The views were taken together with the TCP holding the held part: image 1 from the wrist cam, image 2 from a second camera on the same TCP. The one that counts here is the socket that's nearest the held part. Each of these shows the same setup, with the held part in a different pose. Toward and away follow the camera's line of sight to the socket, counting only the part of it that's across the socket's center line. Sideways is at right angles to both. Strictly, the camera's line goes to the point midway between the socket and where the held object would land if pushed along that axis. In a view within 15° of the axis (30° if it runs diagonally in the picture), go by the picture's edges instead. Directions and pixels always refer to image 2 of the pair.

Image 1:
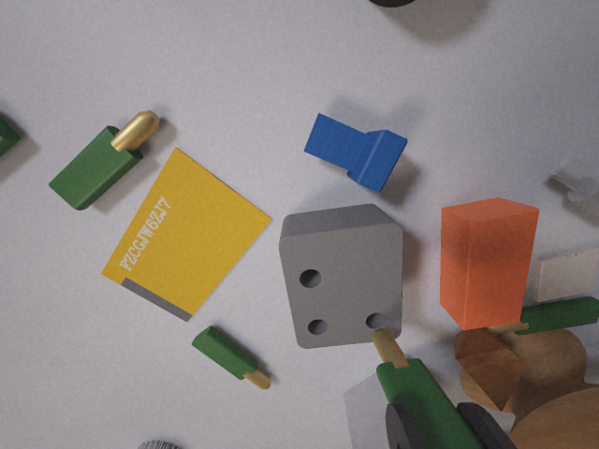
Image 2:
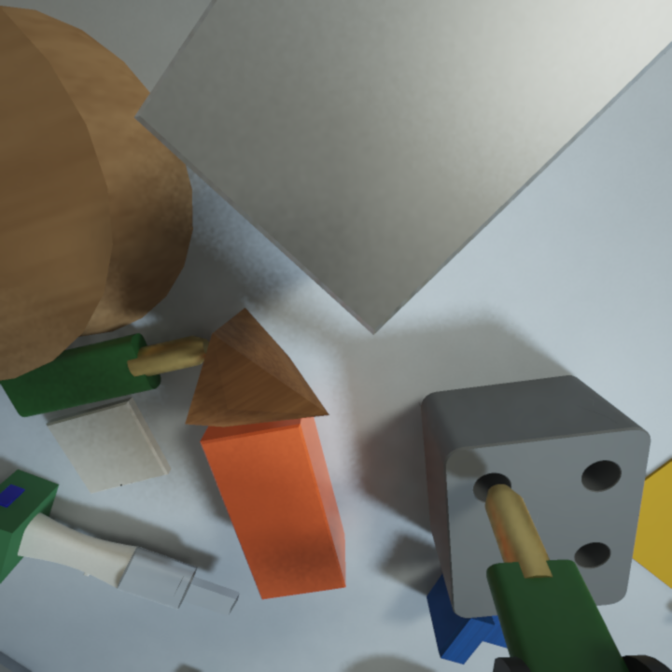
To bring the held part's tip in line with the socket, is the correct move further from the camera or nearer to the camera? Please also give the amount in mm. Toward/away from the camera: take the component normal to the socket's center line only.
2.7 mm further

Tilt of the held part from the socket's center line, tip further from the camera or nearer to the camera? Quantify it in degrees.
8 deg nearer

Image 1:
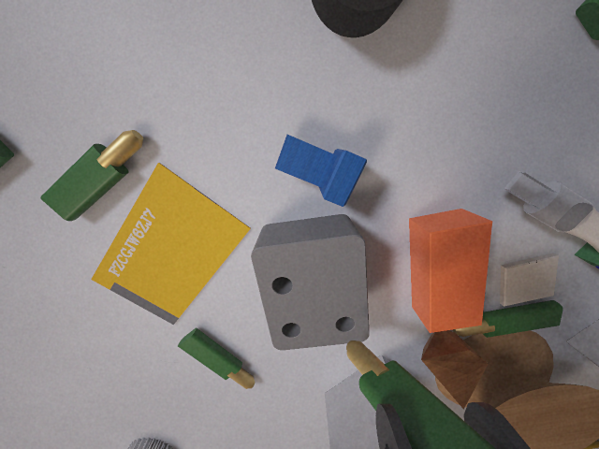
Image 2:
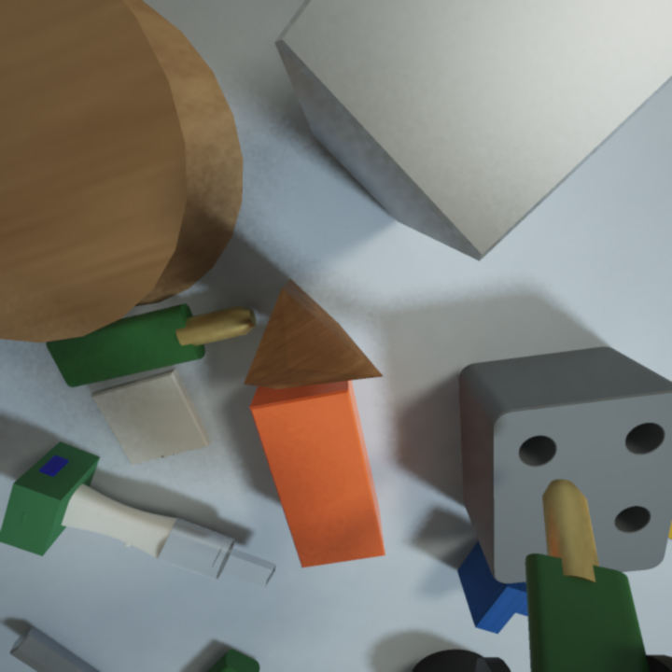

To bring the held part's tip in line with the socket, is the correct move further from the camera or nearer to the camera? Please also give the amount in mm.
0.1 mm nearer

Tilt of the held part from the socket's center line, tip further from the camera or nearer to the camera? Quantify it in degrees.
2 deg nearer

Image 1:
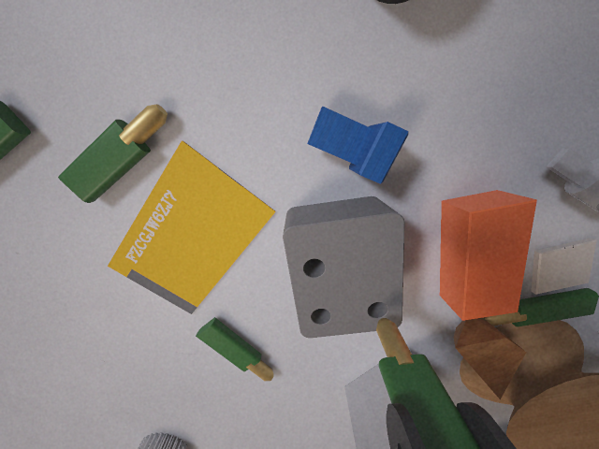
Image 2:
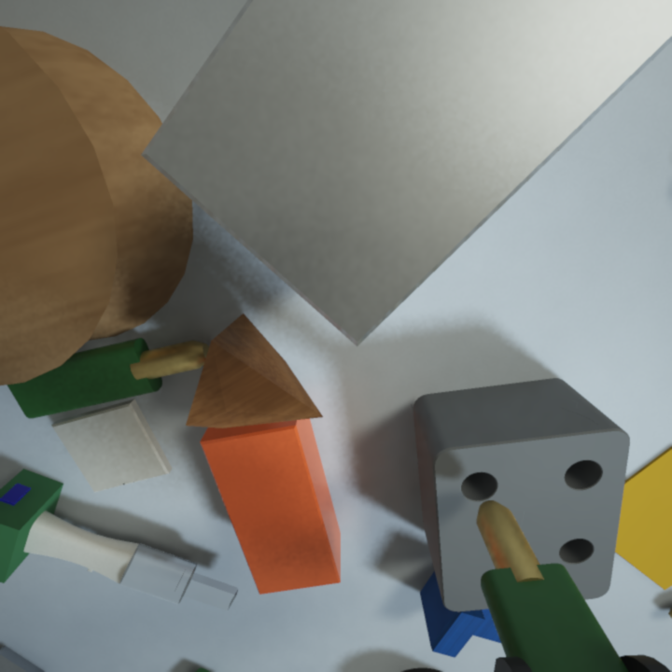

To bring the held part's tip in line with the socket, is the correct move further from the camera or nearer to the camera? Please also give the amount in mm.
0.0 mm

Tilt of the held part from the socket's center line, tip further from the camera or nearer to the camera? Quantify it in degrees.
0 deg

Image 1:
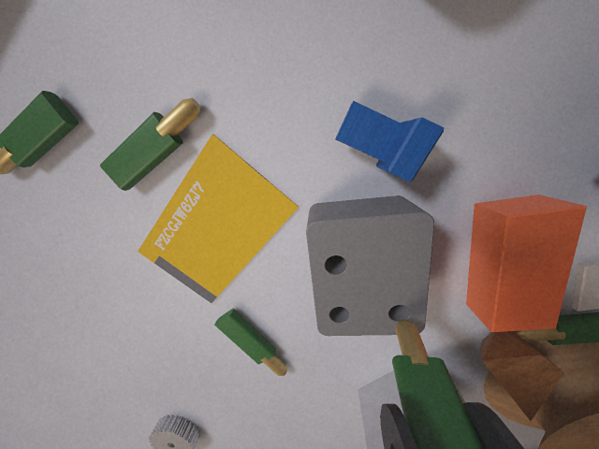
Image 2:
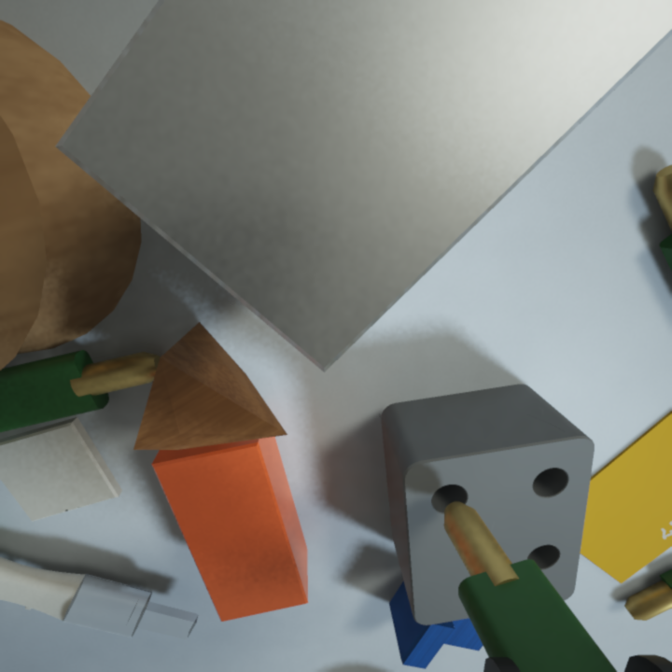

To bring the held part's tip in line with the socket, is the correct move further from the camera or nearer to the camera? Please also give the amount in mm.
1.4 mm further

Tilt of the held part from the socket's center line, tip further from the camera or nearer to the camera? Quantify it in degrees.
3 deg nearer
